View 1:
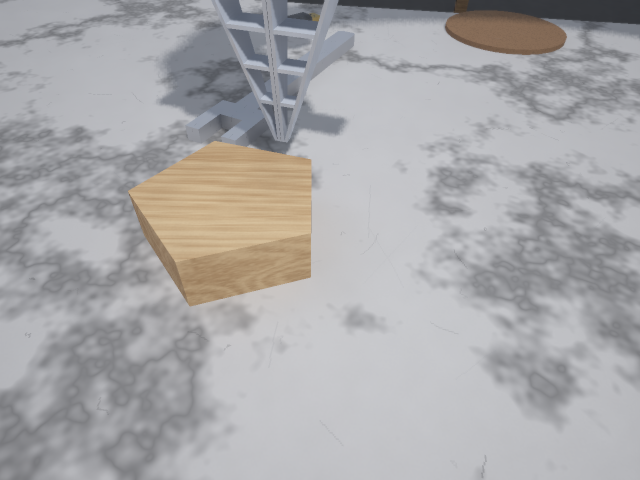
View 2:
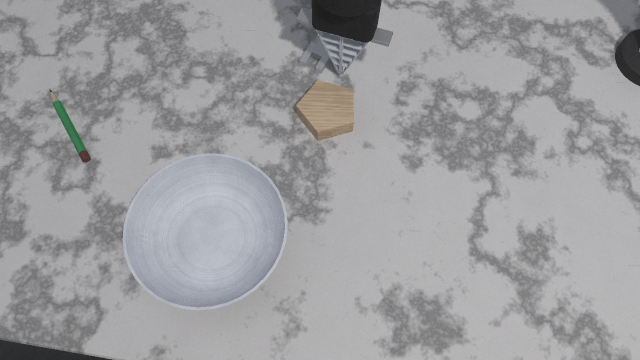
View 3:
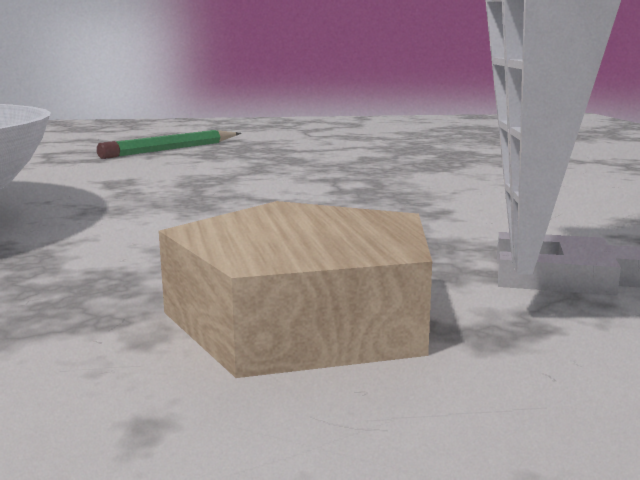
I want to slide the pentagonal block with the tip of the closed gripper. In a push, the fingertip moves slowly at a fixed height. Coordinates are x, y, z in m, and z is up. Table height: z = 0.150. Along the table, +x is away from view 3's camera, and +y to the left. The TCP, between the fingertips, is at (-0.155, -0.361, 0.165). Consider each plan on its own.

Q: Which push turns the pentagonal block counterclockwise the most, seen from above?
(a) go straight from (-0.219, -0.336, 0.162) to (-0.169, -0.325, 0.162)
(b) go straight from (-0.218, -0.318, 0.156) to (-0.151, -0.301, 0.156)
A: (a)
